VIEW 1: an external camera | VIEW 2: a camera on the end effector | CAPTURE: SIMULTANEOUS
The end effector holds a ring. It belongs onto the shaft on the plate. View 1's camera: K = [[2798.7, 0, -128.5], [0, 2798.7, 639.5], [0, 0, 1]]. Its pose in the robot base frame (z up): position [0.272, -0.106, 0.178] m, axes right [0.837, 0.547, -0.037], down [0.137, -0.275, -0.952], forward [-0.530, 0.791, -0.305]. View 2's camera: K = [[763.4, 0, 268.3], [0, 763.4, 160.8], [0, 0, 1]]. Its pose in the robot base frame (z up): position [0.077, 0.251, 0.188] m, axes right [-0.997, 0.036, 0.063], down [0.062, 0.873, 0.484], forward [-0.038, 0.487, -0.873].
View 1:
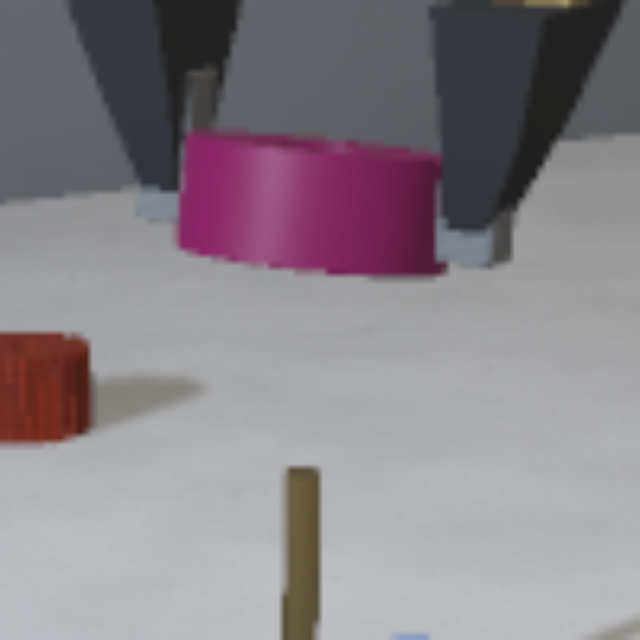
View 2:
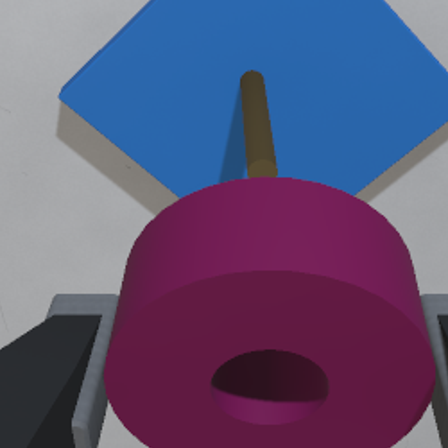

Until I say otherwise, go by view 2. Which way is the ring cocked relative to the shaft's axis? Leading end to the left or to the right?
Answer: Right

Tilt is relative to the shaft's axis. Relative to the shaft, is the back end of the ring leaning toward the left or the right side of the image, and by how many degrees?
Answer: Toward the left side, 4 degrees

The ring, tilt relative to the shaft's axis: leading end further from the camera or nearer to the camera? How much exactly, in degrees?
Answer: 7 degrees nearer

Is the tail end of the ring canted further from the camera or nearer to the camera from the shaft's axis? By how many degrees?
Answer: 7 degrees further

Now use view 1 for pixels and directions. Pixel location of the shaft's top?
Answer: [302, 471]

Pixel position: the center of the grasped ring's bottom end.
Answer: [309, 258]

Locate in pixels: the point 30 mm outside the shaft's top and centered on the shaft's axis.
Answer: [303, 301]

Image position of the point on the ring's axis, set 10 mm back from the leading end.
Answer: [316, 199]

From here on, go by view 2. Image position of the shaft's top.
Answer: [262, 173]

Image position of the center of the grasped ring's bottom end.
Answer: [269, 289]

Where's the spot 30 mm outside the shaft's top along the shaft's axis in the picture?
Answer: [272, 261]

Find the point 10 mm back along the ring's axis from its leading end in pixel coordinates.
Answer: [269, 338]

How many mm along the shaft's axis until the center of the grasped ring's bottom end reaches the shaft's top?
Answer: 37.4 mm

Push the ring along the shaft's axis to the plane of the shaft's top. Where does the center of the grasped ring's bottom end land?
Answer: [257, 173]

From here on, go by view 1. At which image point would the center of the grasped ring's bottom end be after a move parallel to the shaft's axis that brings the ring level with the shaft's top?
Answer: [307, 472]
